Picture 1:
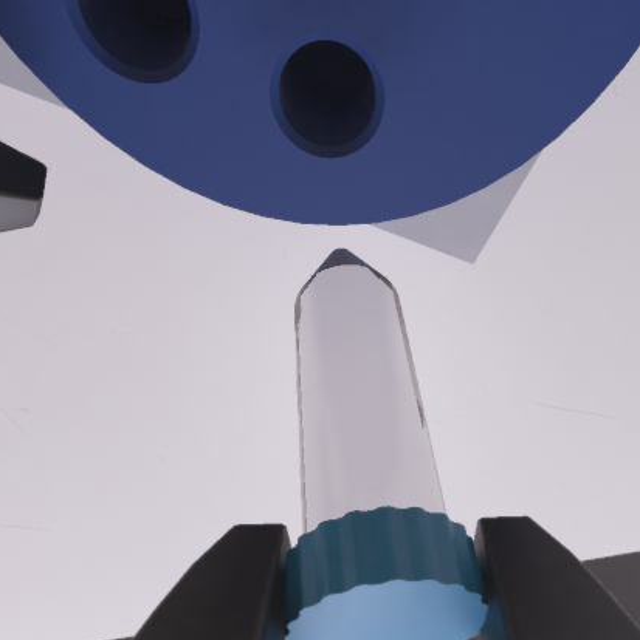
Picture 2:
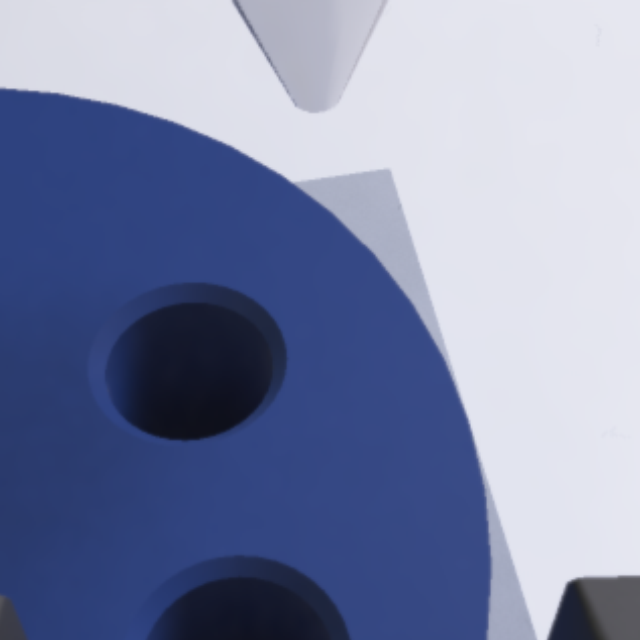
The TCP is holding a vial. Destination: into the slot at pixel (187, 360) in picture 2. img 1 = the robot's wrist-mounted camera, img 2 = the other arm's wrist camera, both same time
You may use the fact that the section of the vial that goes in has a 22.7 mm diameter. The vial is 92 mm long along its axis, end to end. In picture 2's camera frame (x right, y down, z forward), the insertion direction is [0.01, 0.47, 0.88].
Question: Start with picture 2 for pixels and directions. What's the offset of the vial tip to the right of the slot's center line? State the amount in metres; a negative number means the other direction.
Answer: 0.0191

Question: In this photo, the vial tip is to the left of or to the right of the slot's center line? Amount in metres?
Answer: 0.0191 m right

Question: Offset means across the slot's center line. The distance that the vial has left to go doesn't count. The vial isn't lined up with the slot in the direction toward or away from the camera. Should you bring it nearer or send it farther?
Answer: Nearer

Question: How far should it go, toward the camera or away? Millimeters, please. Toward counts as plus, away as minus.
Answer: +12.3 mm

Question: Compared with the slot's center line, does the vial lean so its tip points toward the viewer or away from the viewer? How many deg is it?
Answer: 3° toward

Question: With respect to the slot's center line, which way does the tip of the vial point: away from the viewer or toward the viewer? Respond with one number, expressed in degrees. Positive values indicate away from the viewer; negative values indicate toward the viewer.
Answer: -3
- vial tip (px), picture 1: [341, 258]
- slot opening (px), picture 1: [327, 99]
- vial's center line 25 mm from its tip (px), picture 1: [349, 325]
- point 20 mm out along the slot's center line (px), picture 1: [327, 135]
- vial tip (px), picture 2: [316, 96]
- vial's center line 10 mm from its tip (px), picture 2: [313, 16]
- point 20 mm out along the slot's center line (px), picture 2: [168, 262]
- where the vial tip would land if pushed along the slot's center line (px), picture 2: [316, 279]
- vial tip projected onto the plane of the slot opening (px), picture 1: [340, 192]
